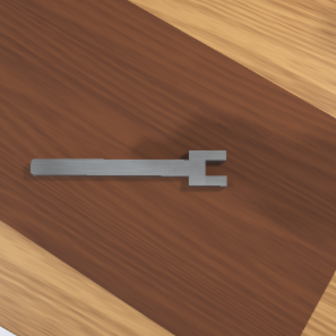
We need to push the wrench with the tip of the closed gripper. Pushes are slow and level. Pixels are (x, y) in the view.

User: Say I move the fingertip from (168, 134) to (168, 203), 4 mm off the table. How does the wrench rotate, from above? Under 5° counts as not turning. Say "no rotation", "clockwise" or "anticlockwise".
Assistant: clockwise
